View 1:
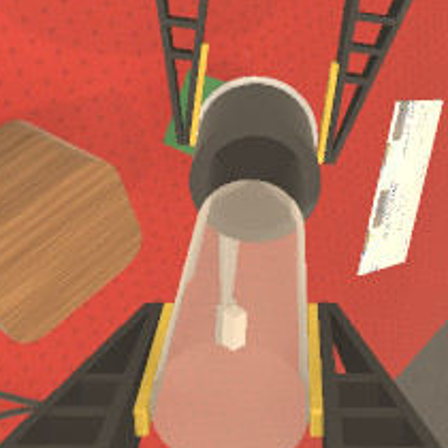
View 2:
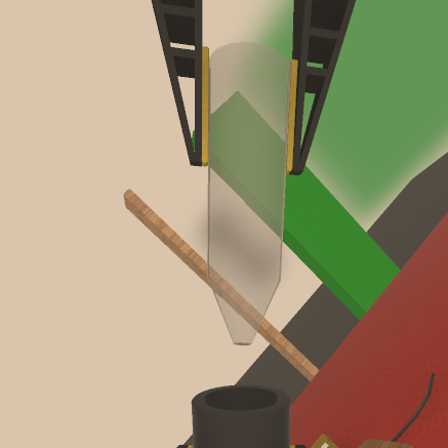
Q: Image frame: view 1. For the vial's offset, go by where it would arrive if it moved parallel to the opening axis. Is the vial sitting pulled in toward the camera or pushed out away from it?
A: Pulled in toward the camera, 6.0 mm.
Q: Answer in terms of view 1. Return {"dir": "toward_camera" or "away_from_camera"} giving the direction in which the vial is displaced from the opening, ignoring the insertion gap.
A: {"dir": "toward_camera"}
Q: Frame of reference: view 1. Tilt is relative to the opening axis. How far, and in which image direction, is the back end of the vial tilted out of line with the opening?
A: 2° to the left
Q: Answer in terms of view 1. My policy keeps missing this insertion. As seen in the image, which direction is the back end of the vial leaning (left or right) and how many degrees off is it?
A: Left, 2 degrees
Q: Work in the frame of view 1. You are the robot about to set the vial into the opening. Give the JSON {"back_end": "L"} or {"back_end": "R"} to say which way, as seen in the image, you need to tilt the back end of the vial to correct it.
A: {"back_end": "R"}
